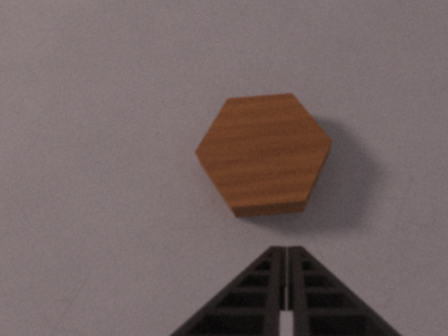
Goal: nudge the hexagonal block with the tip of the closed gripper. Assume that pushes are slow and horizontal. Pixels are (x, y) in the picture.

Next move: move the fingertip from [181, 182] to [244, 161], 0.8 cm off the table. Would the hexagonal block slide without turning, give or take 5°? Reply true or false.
true
